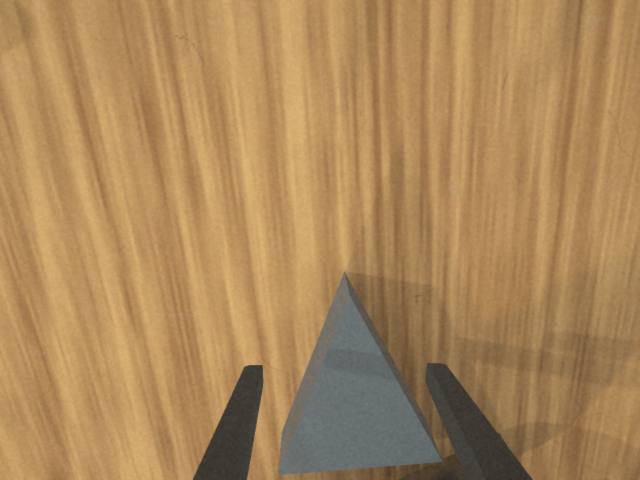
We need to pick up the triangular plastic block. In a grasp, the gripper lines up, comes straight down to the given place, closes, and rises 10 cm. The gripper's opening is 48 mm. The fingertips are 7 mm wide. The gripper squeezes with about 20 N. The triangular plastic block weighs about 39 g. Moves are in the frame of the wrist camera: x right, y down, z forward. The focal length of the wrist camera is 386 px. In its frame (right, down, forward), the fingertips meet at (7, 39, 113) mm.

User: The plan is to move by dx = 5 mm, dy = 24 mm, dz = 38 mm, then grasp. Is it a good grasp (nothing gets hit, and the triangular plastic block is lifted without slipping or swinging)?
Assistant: No.

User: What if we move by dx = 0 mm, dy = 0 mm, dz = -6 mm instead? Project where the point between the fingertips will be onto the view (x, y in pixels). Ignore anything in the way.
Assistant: (346, 379)

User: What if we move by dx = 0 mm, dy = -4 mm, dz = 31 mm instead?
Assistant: (339, 332)
